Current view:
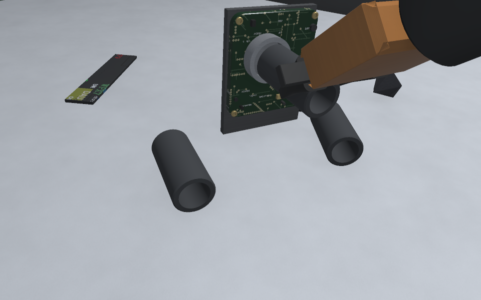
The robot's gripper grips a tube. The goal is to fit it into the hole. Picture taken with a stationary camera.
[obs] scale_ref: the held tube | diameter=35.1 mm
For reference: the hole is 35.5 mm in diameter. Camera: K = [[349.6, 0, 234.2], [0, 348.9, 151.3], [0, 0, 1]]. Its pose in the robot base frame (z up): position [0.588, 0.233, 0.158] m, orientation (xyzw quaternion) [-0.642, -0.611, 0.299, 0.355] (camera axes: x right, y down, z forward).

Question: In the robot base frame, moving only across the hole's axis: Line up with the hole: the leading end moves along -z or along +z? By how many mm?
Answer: 0.0 mm
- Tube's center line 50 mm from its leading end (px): (305, 86)
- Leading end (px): (273, 62)
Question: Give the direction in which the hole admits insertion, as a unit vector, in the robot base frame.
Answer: [-0.93, -0.36, 0.00]
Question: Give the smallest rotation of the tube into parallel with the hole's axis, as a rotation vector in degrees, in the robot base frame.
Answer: [1, -3, -2]
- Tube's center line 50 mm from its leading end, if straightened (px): (304, 83)
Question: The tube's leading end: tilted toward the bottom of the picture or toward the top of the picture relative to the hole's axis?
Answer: Up
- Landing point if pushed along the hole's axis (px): (270, 61)
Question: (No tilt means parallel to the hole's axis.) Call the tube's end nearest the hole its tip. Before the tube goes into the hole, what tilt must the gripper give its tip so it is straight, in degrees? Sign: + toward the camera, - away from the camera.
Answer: -4°
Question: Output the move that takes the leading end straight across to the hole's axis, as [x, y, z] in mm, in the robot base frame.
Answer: [0.0, 0.0, 0.0]
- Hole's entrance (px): (270, 61)
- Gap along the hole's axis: 4.4 mm
